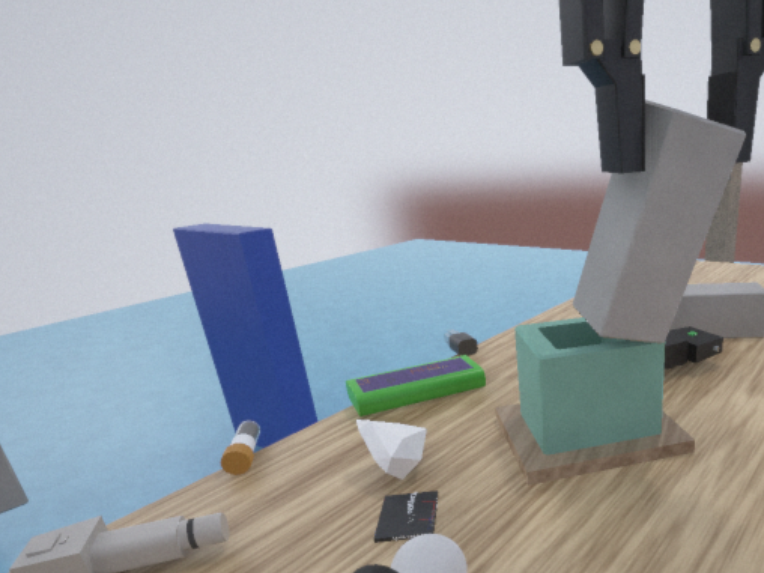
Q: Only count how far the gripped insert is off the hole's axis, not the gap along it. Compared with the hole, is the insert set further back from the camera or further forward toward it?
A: Further forward

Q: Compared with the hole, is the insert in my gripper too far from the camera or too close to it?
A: It's too close to the camera.

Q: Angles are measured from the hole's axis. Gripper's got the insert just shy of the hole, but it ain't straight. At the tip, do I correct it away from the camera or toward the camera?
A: Toward

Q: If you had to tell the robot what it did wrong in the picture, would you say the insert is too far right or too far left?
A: I'd say it's too far right.

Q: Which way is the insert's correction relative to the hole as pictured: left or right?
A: Left

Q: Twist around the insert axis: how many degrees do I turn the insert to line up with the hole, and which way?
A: 4.4°, clockwise

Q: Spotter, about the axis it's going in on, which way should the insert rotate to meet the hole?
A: Clockwise

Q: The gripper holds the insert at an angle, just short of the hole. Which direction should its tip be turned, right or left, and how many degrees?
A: Right, 17.9 degrees

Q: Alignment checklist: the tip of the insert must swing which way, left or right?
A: right
